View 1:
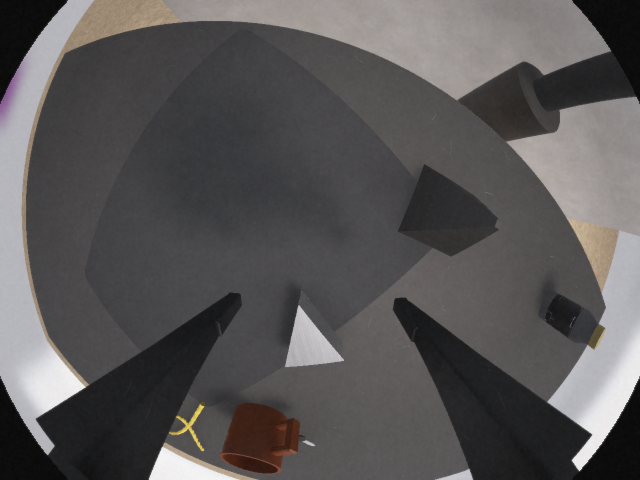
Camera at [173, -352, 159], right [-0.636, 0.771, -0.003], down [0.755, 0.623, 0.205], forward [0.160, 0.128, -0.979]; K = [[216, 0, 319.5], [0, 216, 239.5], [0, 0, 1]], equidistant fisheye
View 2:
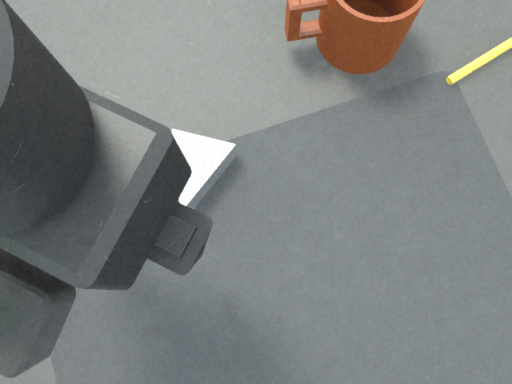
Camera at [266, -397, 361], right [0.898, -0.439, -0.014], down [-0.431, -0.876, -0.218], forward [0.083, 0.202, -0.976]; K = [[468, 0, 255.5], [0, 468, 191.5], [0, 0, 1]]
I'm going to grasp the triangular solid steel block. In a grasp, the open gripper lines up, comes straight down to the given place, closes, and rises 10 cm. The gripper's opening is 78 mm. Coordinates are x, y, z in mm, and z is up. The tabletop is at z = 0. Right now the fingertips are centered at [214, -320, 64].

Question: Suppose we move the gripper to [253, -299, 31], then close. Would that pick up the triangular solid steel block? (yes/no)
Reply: no

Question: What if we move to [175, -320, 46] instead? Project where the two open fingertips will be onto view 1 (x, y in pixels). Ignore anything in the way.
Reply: [291, 234] and [427, 238]

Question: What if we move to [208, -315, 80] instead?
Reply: [244, 313] and [418, 315]
